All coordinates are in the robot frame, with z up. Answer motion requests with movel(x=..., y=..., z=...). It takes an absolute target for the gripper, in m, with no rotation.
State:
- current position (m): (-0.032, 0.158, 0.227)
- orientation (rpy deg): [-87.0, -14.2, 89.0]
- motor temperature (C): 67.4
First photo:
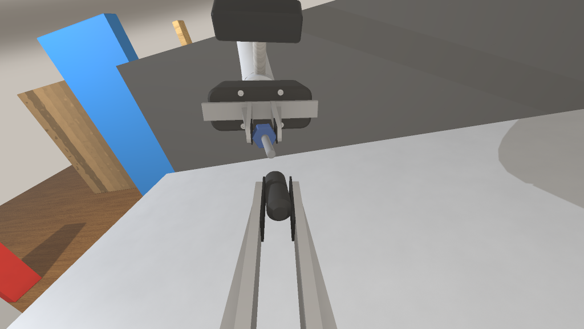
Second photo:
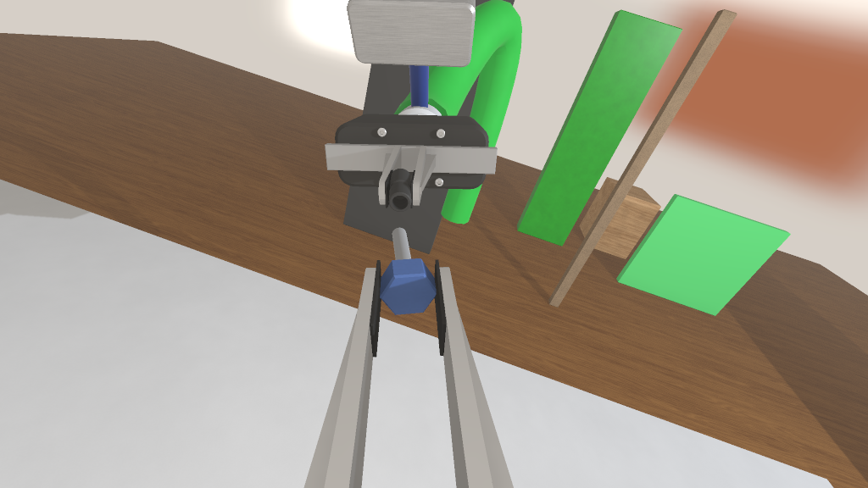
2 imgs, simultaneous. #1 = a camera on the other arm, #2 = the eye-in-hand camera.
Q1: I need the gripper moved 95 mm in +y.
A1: movel(x=-0.032, y=0.253, z=0.227)
